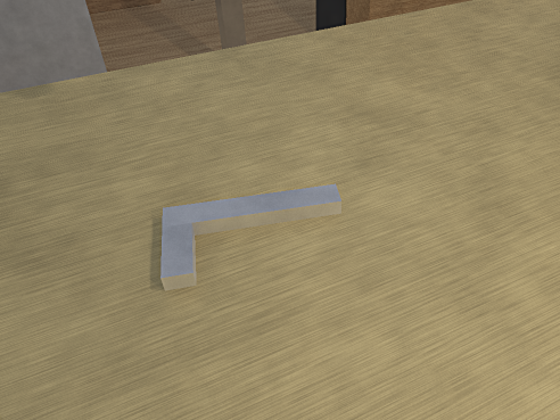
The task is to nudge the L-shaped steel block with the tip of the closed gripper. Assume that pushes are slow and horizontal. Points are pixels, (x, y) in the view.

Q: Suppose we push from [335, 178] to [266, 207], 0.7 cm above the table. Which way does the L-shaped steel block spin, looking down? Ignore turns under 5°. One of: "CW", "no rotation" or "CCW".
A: CW
